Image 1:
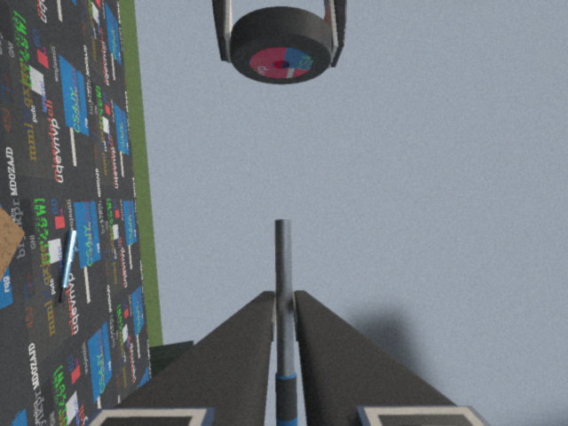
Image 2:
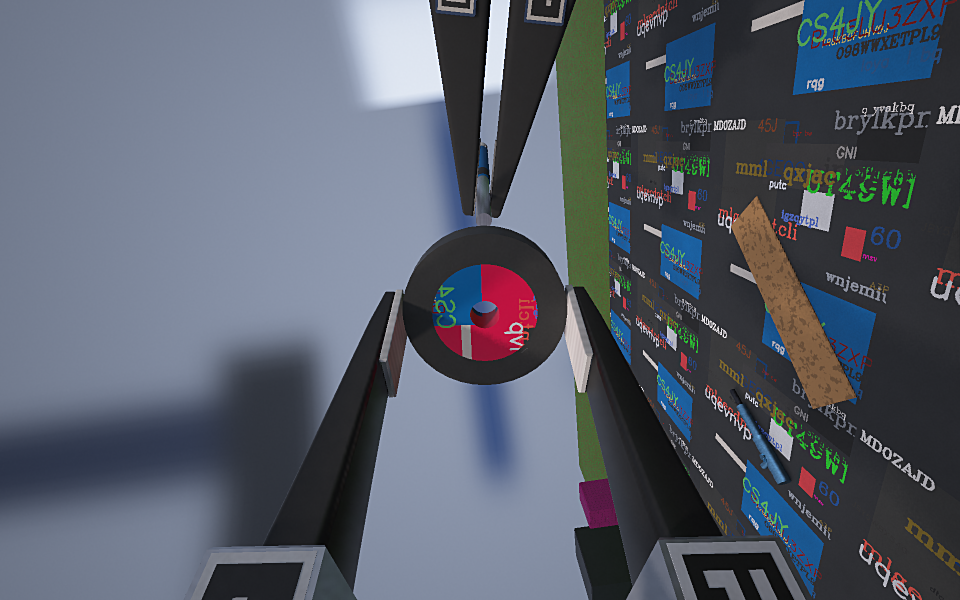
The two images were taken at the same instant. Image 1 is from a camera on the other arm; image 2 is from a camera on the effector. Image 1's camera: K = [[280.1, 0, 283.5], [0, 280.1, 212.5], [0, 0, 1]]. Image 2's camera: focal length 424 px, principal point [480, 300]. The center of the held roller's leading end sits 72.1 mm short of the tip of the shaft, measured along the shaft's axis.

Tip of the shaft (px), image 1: [282, 220]
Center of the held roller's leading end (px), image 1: [281, 64]
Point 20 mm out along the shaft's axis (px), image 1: [281, 175]
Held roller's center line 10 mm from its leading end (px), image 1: [281, 42]
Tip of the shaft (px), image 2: [483, 220]
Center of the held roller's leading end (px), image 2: [484, 300]
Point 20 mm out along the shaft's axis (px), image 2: [484, 238]
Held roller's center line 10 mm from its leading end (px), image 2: [484, 313]
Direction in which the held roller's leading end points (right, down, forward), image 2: [0.00, -0.37, 0.93]
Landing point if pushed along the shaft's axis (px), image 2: [482, 216]
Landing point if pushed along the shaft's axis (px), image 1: [284, 219]
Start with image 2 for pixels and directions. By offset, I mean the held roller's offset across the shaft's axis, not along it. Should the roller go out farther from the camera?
Yes
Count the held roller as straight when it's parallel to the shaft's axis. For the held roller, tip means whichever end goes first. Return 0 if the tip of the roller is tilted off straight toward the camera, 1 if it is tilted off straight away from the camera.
1
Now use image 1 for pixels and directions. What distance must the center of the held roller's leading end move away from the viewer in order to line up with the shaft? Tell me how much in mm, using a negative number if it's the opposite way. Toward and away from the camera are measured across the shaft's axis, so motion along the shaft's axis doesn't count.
2
